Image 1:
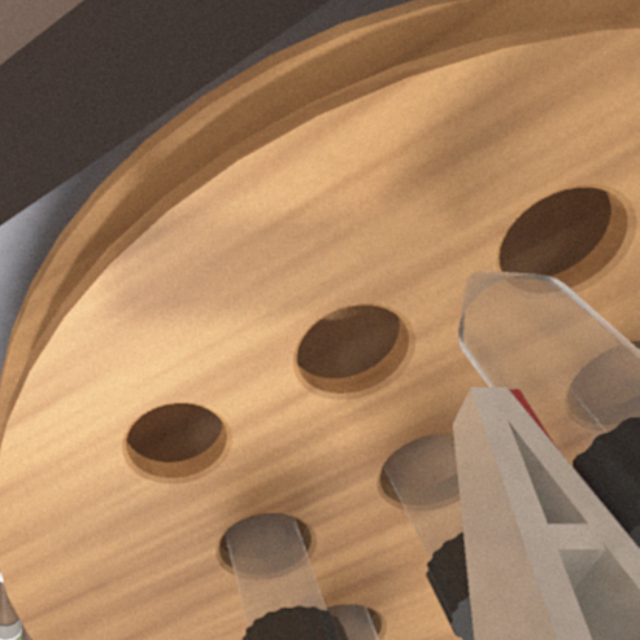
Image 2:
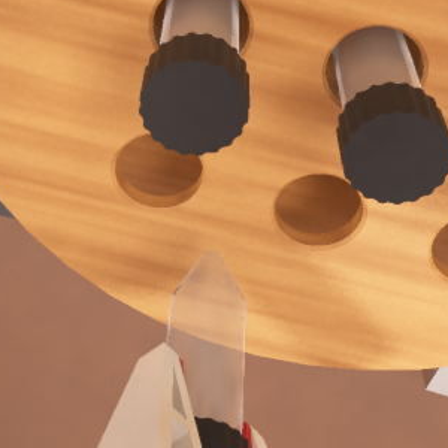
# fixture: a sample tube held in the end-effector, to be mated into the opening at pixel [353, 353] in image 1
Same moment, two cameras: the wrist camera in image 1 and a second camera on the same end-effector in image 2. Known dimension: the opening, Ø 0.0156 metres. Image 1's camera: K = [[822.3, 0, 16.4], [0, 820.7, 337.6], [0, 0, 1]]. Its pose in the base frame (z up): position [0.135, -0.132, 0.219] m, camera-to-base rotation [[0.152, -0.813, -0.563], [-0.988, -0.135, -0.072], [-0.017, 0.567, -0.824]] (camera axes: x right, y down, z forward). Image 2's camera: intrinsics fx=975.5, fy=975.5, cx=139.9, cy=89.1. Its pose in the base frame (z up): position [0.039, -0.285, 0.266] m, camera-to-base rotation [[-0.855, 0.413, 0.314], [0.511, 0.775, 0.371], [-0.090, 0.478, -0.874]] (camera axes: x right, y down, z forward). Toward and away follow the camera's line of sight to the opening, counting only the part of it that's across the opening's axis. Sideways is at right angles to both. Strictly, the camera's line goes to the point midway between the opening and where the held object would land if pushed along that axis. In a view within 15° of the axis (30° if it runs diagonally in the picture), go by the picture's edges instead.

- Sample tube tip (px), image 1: (478, 281)
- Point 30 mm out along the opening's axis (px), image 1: (439, 509)
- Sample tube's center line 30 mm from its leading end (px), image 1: (609, 424)
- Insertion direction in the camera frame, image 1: [0.02, -0.57, 0.82]
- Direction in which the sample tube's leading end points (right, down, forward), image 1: [0.09, -0.49, 0.87]
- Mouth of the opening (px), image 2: (318, 212)
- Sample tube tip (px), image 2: (211, 256)
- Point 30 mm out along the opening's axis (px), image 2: (332, 331)
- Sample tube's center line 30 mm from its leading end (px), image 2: (201, 402)
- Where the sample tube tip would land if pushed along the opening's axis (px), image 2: (212, 226)
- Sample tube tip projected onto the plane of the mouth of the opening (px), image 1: (449, 248)
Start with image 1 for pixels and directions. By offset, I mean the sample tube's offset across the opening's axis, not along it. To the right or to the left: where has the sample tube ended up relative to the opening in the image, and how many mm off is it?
To the right, 17.4 mm
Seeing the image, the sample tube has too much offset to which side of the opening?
The right
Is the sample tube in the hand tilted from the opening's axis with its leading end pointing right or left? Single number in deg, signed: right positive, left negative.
0
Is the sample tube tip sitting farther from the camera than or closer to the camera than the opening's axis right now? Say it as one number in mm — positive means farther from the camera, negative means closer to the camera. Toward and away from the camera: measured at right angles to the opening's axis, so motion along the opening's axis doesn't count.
-7.4
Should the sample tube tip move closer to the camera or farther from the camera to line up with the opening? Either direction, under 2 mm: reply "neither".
Farther
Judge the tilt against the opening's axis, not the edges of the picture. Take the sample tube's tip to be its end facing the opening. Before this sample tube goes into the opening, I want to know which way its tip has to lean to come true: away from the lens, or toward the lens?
Toward the lens
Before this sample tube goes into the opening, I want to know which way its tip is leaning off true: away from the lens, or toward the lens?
Away from the lens
